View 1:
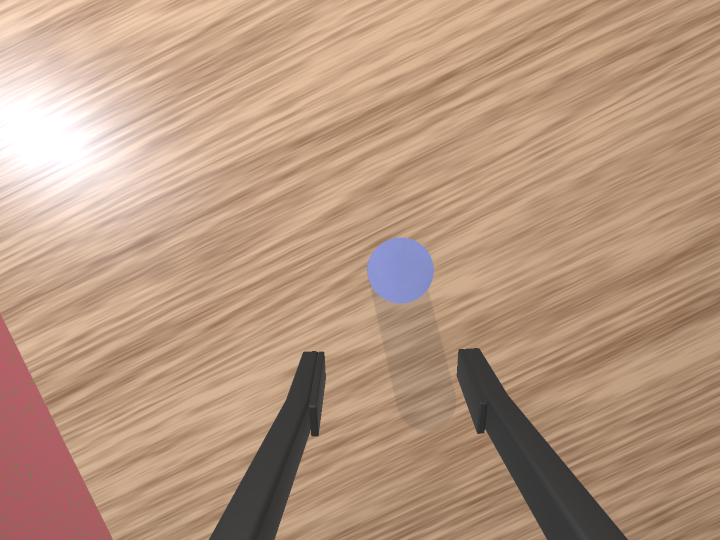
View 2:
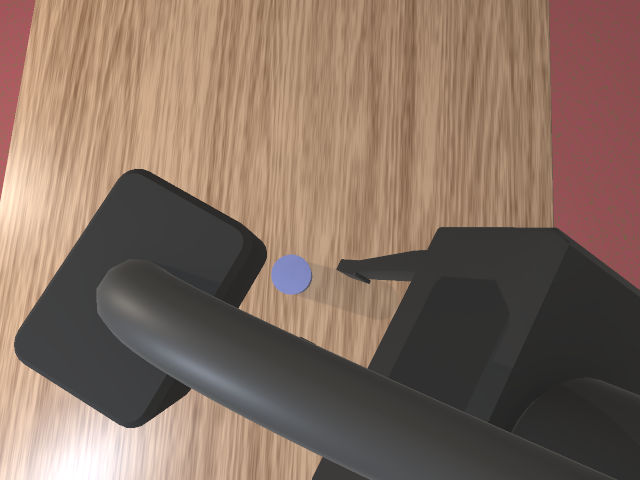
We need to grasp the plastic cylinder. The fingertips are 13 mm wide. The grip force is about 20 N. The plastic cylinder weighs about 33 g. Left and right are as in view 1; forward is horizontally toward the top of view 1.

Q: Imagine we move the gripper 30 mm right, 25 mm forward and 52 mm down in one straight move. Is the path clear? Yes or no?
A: No

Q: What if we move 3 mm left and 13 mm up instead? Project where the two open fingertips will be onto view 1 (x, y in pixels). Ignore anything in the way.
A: (312, 373) and (455, 370)

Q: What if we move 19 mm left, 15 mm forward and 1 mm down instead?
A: (277, 326) and (408, 323)

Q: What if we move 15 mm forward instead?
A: (325, 327) and (457, 325)

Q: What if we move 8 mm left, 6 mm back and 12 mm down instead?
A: (309, 372) and (431, 370)
